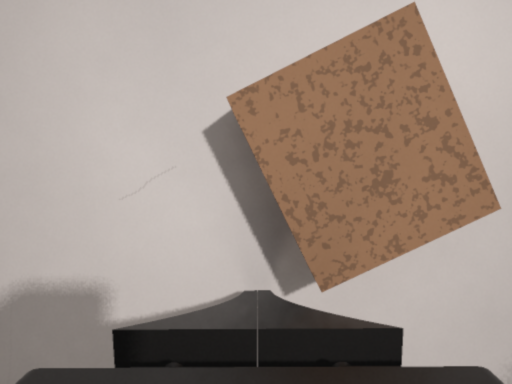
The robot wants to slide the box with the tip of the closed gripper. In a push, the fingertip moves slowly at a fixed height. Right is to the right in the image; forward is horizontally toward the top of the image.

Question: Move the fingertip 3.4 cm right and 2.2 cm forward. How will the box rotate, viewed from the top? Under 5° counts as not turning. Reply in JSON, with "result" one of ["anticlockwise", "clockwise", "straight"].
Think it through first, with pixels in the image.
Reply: The push goes from [257, 300] to [345, 245].
In the image, it goes mostly right.
The center of mass is at [355, 154]. Projected to the push's height, it's at [350, 155].
The push's line passes below the center of mass.
Pushing right, below the center of mass, turns it counterclockwise.
Answer: {"result": "anticlockwise"}

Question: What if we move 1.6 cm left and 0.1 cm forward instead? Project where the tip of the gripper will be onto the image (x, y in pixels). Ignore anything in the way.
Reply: [216, 297]
